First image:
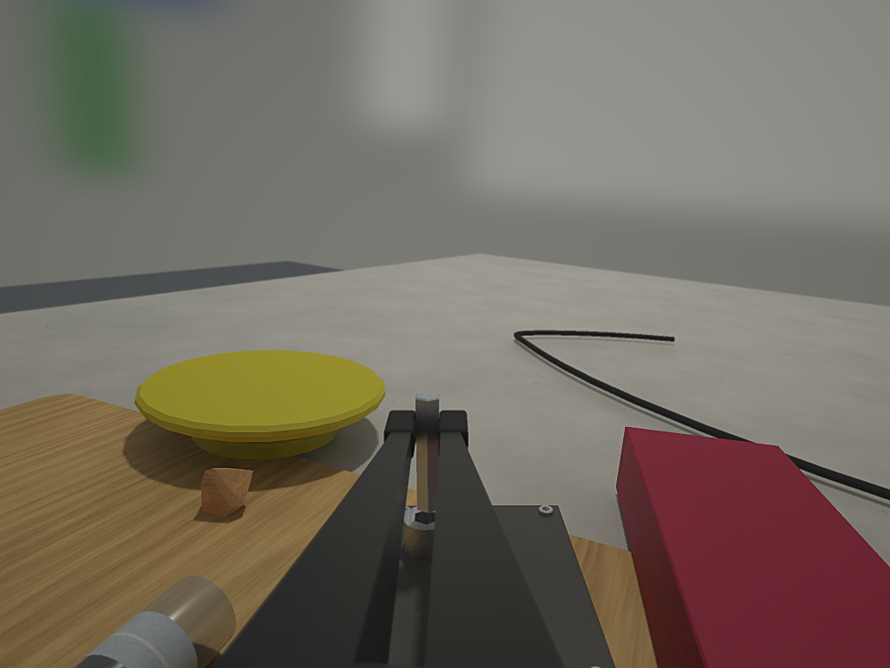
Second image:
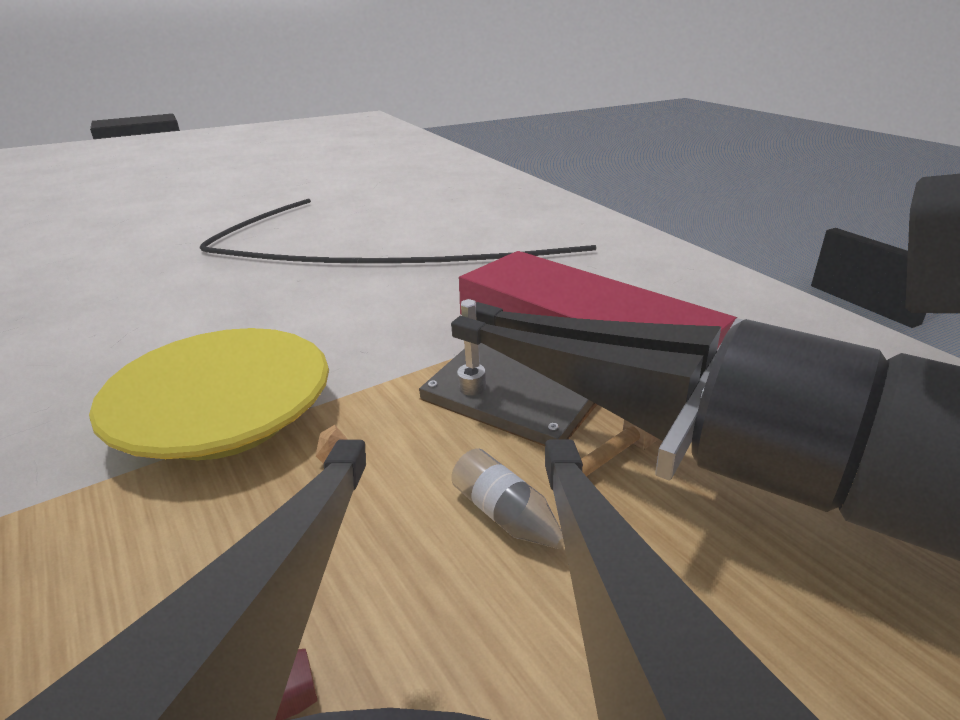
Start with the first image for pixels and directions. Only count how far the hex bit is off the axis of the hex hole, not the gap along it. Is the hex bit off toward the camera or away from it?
toward
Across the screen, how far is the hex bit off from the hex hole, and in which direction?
1 mm to the right
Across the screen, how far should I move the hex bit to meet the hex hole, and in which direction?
1 mm to the left
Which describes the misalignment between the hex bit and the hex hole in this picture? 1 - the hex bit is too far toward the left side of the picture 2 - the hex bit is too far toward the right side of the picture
2
